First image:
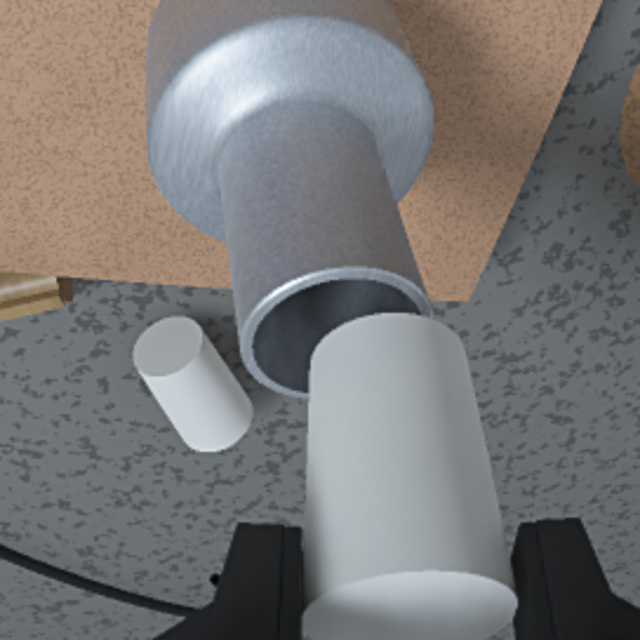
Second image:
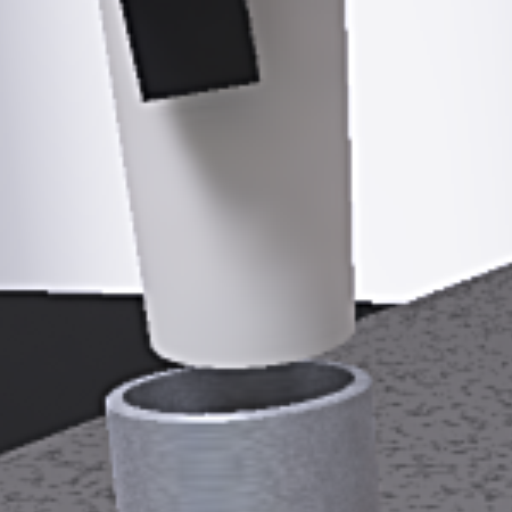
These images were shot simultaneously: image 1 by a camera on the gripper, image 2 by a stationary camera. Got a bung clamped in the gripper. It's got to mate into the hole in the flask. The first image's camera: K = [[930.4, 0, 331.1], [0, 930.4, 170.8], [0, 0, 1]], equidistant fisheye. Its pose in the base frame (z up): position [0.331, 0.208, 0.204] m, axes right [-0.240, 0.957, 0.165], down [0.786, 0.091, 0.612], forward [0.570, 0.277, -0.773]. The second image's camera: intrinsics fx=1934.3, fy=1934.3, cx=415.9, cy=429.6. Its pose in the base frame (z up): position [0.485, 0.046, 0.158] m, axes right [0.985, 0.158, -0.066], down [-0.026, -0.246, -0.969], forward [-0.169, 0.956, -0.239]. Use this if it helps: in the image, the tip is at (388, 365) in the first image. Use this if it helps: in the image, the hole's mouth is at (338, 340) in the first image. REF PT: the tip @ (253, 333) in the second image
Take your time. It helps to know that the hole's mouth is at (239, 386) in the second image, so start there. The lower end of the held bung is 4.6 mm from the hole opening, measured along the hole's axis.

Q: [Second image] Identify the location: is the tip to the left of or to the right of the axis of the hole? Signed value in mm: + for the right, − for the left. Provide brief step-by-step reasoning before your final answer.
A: Tip at (253, 333), hole at (239, 386)
Gap along the axis ≈ 4.6 mm
Pushed straight in, it lands at (257, 372)
Its miss has a component of 19.3 px to the right
Scale that way ≈ 8.87 px/mm
Offset = 19.3 / 8.87 = 2.2 mm
Answer: 2.2
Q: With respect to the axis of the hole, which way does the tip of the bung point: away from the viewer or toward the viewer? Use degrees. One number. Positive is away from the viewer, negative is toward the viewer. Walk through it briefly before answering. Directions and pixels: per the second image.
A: If it were straight, the bung would be seen about 79° from end-on
It's seen about 71° from end-on
Its tail end leans 79 - 71 = 8° toward the viewer, so its tip points away from the viewer
Answer: 8
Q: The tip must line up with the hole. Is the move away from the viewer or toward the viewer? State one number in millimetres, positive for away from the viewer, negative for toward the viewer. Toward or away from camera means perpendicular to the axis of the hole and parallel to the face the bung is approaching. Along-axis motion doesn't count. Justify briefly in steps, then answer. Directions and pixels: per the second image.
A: The second image: tip at (253, 333), hole at (239, 386)
The first image: tip at (388, 365), hole at (338, 340)
Let g be the gap along the axis, d the offset away from the second image's camera, and s the offset to the right in the second image
s ≈ 2.2 mm
In the second image it looks 5.9 mm out along the axis: 0.98 g + 0.21 d = 5.9
In the first image it looks 6.4 mm across the axis (right is positive): 0.99 d - 0.14 s = 6.4
Solving: g = 4.6 mm, d = 6.8 mm
Answer: -6.8
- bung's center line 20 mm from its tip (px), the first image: (398, 477)
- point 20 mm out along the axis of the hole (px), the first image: (363, 447)
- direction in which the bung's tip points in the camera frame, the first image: [-0.03, -0.62, 0.78]
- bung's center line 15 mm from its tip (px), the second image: (242, 205)
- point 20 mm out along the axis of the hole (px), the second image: (222, 207)
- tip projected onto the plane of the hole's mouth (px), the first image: (382, 343)
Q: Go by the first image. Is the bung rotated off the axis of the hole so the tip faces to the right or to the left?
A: right
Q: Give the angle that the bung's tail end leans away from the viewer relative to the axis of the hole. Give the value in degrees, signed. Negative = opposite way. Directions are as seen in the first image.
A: -2
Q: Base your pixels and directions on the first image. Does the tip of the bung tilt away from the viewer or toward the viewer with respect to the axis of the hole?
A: away
